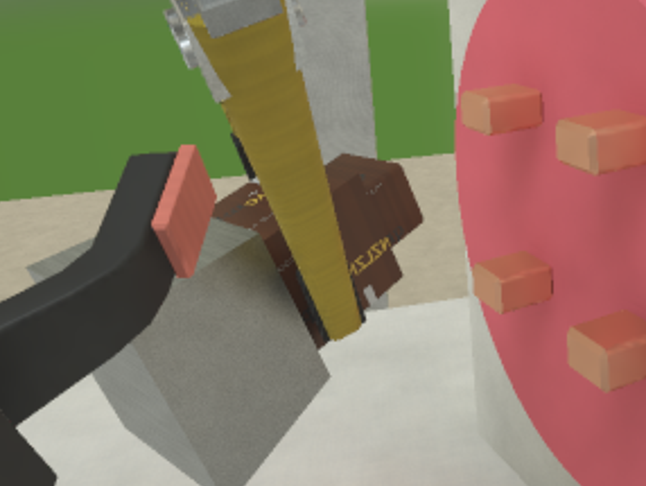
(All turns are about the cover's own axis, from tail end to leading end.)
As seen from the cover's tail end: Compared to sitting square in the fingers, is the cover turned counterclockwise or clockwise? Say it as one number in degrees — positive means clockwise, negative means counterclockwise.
-26
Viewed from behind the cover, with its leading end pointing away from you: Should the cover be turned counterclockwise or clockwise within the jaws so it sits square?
Clockwise
